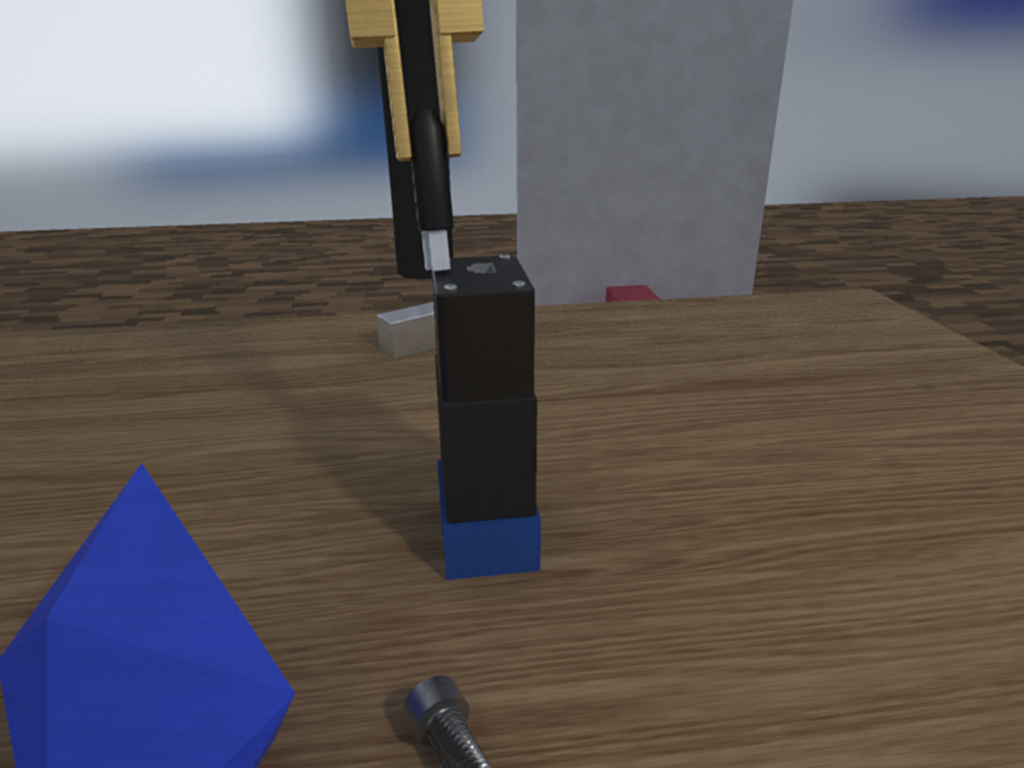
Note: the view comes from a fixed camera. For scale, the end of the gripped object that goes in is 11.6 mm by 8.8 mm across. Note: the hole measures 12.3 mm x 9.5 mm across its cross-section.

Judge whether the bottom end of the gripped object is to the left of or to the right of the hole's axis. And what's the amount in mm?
17 mm left
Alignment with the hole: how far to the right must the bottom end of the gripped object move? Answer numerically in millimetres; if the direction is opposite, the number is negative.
17
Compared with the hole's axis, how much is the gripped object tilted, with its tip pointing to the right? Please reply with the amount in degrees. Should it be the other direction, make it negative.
3
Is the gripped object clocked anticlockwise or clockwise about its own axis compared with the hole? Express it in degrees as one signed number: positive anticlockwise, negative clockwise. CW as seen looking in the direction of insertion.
3
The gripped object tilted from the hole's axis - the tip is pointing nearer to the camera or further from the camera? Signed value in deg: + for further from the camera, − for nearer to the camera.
-7
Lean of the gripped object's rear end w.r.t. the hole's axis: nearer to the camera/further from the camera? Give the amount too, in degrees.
7° further
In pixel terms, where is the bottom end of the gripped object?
(440, 268)
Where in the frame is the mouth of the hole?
(483, 268)
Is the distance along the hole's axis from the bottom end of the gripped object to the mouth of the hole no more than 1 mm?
yes
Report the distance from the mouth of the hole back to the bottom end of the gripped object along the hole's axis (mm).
1
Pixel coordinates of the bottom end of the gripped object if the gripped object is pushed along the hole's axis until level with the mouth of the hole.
(440, 270)
